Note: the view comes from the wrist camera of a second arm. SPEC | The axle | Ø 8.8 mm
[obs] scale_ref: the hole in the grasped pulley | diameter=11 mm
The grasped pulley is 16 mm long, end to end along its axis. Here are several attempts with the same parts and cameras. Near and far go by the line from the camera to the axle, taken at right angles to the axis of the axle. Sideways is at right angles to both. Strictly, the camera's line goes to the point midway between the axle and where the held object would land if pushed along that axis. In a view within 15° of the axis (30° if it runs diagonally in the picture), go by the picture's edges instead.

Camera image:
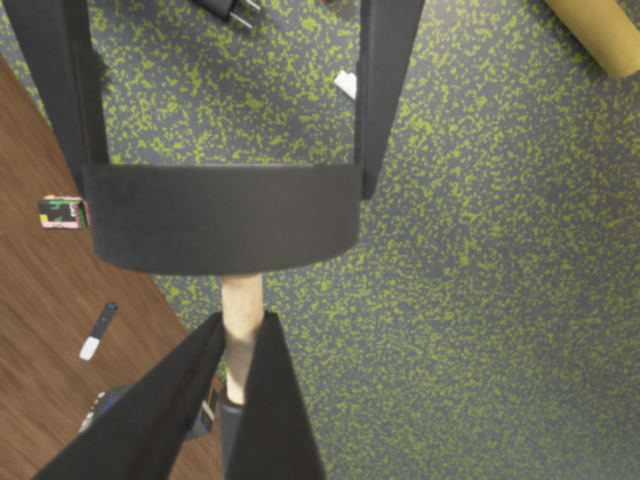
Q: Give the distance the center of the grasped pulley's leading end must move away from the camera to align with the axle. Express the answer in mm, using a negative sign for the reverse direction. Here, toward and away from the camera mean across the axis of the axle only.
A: 0.3

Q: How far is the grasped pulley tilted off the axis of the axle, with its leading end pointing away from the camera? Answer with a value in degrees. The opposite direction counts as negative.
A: 0
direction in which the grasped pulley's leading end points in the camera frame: [0.00, 0.98, 0.22]

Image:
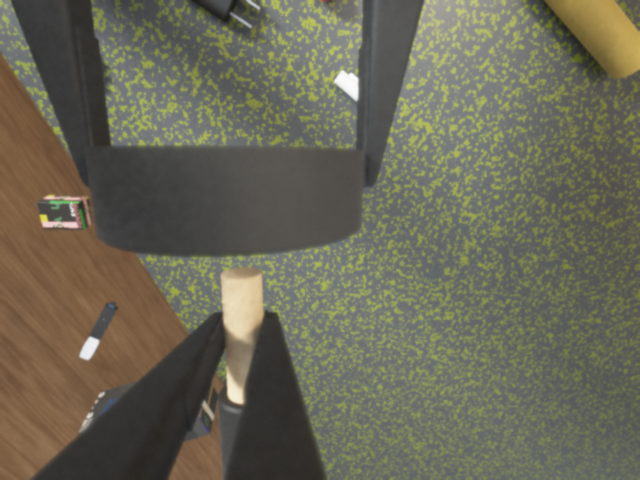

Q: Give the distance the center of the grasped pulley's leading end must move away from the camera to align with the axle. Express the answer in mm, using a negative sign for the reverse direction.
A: 0.0

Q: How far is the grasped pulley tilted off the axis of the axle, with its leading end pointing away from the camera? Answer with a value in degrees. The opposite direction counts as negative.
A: 0
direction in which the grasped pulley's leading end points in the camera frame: [0.00, 0.98, 0.22]

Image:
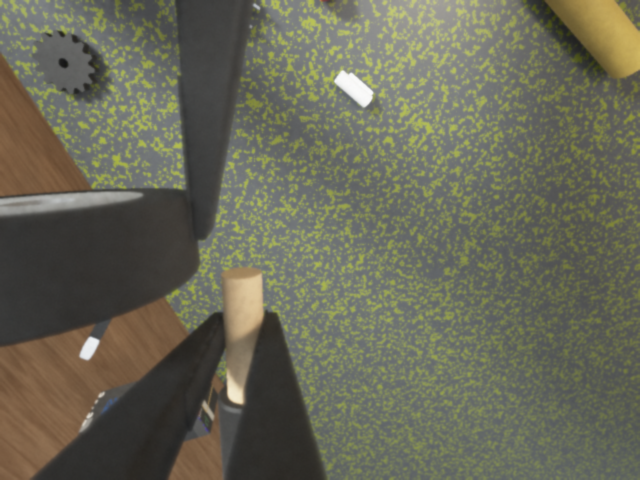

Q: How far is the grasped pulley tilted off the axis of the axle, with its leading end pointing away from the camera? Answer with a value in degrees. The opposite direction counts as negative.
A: 0
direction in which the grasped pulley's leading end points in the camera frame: [0.03, 0.97, 0.23]

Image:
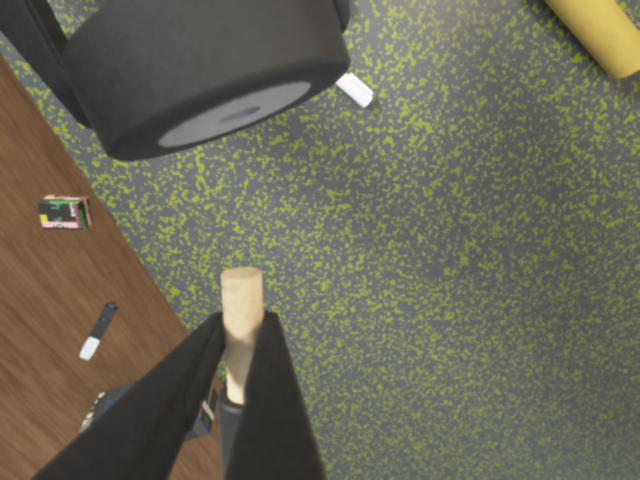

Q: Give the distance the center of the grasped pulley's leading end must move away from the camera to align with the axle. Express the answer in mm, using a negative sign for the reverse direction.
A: -4.4
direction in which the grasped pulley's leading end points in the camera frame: [0.37, 0.90, 0.24]

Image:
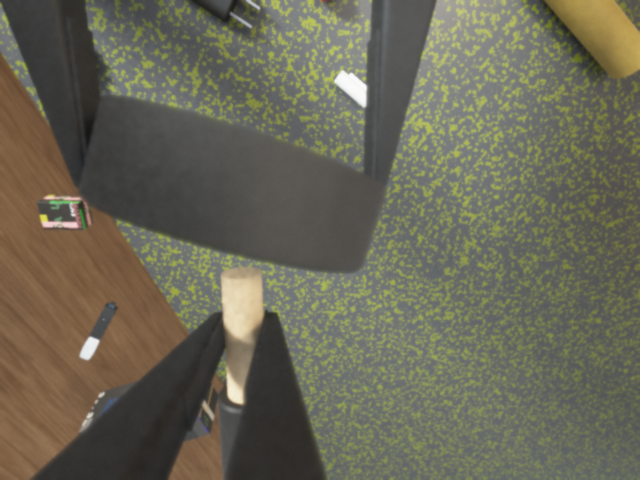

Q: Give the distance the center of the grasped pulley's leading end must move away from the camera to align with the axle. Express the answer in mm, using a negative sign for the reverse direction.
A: 6.4

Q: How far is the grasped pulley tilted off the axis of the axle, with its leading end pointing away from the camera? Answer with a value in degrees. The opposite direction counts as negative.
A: -4
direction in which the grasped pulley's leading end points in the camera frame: [-0.28, 0.96, 0.08]

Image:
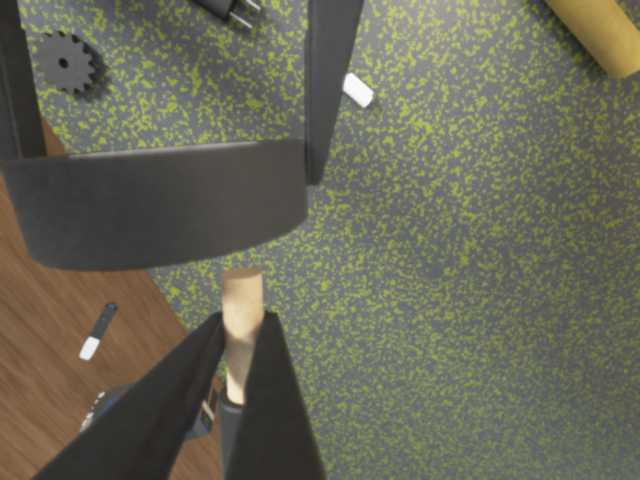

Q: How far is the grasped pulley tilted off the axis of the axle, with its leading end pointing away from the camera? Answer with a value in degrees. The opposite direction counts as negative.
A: 4
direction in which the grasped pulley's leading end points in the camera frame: [0.06, 0.95, 0.30]

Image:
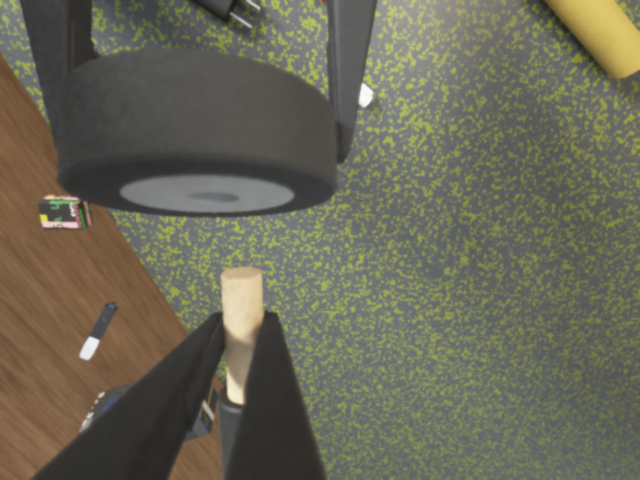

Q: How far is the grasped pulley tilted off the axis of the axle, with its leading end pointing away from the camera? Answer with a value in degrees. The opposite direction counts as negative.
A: -18
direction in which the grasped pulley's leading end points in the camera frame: [0.05, 0.99, -0.09]

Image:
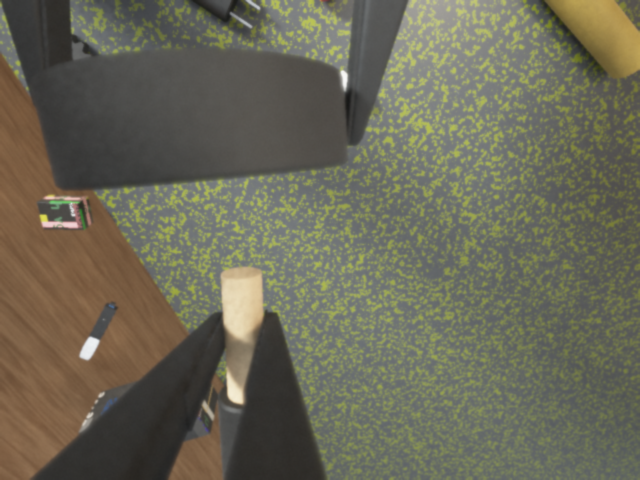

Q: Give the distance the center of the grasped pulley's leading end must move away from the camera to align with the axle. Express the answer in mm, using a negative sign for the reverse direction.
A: 2.5
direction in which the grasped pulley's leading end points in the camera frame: [0.08, 0.97, 0.23]
